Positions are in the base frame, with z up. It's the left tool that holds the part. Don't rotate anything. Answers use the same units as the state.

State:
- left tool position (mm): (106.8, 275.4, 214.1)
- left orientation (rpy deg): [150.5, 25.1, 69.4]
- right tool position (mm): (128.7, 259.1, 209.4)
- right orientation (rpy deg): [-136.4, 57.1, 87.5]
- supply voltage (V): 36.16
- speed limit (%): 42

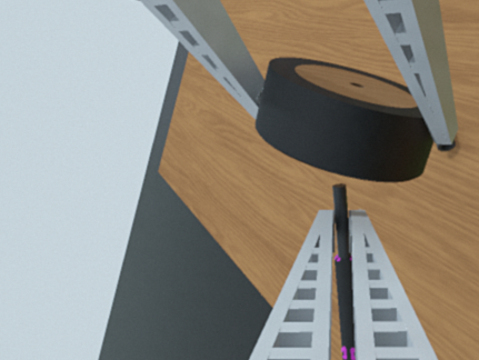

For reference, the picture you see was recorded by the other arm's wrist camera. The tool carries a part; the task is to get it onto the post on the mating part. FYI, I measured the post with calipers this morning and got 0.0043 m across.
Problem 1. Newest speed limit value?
42%
